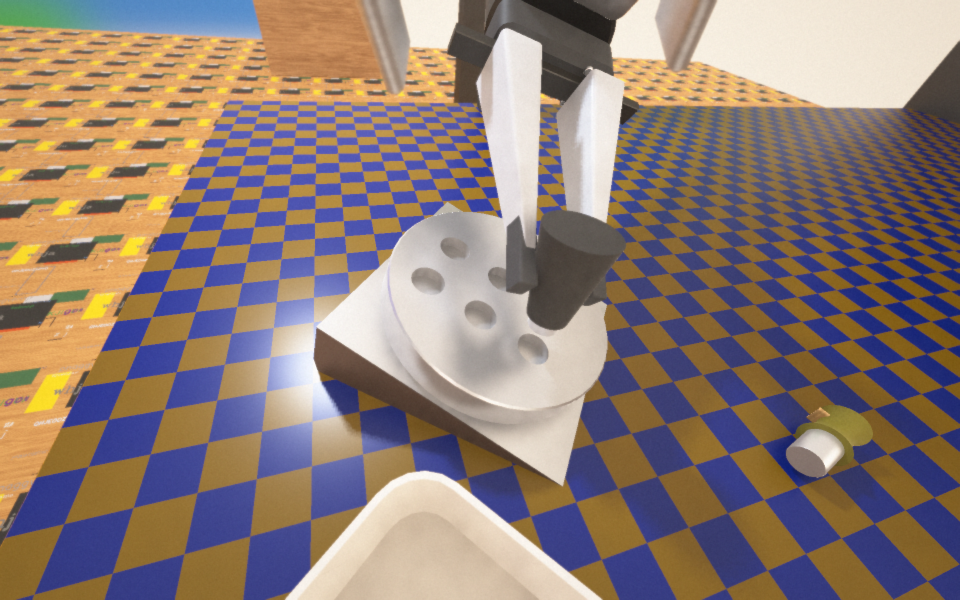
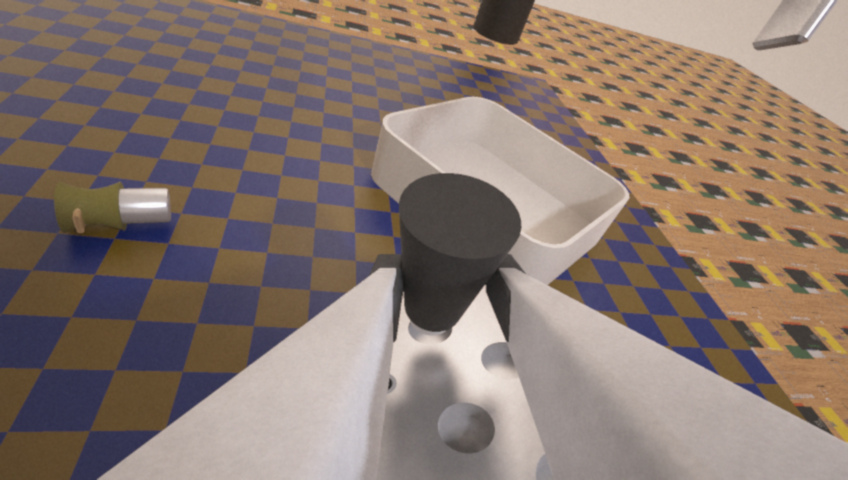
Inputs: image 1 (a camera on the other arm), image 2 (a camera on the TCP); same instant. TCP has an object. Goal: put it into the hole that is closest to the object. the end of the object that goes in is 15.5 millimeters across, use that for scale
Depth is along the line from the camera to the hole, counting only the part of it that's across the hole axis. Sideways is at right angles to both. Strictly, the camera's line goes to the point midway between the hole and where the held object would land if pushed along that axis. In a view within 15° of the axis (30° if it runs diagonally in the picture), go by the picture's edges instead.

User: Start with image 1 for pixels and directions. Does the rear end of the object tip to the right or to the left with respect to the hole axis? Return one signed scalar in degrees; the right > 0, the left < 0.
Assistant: -16

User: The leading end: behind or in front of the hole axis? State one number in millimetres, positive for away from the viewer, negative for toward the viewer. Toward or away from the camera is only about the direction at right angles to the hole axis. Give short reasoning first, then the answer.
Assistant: Image 1: leading end at (542, 325), hole at (533, 348)
Image 2: leading end at (429, 317), hole at (430, 327)
Let g be the gap along the axis, d the offset away from image 1's camera, and s the offset to the right in image 1
s ≈ -4.6 mm
In image 1 it looks 11.1 mm out along the axis: 0.68 g + 0.73 d + 0.01 s = 11.1
In image 2 it looks 3.6 mm out along the axis: 0.72 g - 0.48 d + 0.5 s = 3.6
Solving: g = 11.3 mm, d = 4.7 mm
Answer: 4.7

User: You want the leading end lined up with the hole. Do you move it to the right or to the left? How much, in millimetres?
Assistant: Right, 4.6 mm

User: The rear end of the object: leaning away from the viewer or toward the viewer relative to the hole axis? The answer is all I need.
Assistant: Away
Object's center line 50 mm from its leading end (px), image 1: (581, 235)
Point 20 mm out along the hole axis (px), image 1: (554, 327)
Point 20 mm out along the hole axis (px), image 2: (430, 287)
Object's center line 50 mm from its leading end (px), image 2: (459, 217)
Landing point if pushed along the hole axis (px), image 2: (429, 340)
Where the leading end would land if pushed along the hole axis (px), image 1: (531, 337)

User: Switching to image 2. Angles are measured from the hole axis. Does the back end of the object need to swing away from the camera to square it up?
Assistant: Yes

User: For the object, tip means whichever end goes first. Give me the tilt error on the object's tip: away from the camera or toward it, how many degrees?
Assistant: Away from the camera, 13°
